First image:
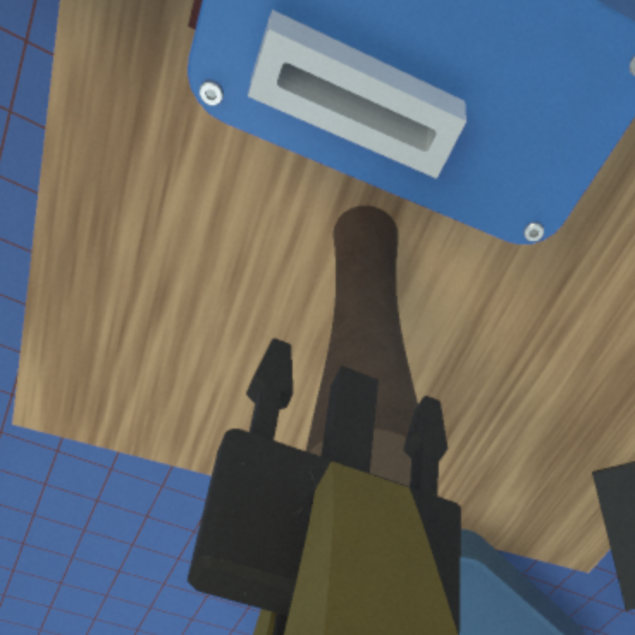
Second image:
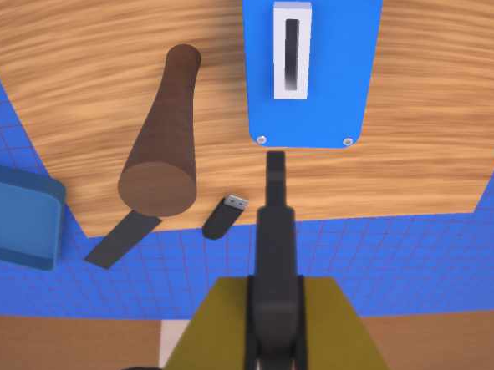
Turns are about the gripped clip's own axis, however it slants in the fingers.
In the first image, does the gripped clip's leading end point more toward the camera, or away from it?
away
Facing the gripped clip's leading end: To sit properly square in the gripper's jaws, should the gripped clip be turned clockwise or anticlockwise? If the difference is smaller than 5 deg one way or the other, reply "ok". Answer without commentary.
ok
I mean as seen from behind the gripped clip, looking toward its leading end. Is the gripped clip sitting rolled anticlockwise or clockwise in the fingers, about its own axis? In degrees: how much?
0 deg
